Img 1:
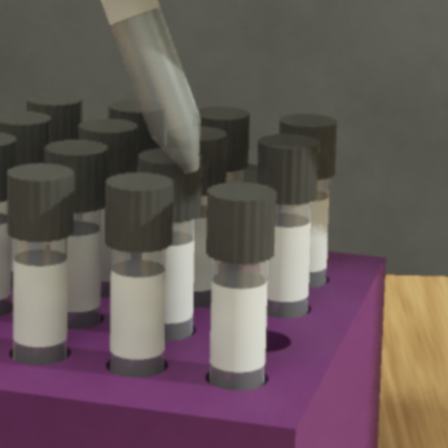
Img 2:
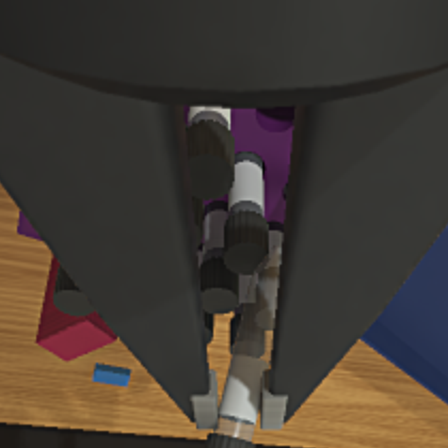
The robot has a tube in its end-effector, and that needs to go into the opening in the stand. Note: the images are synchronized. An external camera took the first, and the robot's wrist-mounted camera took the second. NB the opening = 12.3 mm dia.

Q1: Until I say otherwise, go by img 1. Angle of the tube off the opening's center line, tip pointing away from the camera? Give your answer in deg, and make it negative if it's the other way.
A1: -10
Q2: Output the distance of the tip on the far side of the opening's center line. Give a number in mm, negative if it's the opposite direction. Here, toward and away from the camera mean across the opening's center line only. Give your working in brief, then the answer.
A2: Img 1: tip at (192, 171), opening at (261, 340)
Img 2: tip at (277, 248), opening at (277, 112)
Let g be the gap along the axis, d the offset away from img 1's camera, and s the offset to the right in img 1
s ≈ -14.9 mm
In img 1 it looks 32.7 mm out along the axis: 0.93 g + 0.36 d + 0.01 s = 32.7
In img 2 it looks -1.6 mm across the axis (right is positive): -0.96 d + 0.3 s = -1.6
Solving: g = 36.5 mm, d = -3.0 mm
Answer: -3.0
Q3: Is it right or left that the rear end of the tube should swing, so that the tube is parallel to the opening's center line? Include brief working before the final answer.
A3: Tip at (192, 171)
30 mm back along its center line: (140, 30)
If it were straight, that would be at (195, 23)
The difference has a component of 55.7 px left
At about 5.05 px/mm, that's 55.7 / 5.05 = 11.0 mm
Its rear end leans asin(11.0 / 30) = 22° that way, so its tip points right
Answer: Right
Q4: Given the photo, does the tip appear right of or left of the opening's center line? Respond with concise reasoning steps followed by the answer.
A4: Tip at (192, 171), opening at (261, 340)
Gap along the axis ≈ 36.4 mm
Pushed straight in, it lands at (188, 344)
Its miss has a component of 72.7 px left
Scale that way ≈ 4.88 px/mm
Offset = 72.7 / 4.88 = 14.9 mm
Answer: Left
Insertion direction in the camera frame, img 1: [-0.02, 0.98, 0.19]
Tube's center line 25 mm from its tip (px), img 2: (257, 333)
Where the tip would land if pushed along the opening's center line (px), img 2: (273, 159)
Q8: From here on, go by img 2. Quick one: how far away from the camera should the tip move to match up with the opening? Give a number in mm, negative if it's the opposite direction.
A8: -15.1
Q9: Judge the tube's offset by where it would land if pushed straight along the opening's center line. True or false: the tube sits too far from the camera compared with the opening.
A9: True
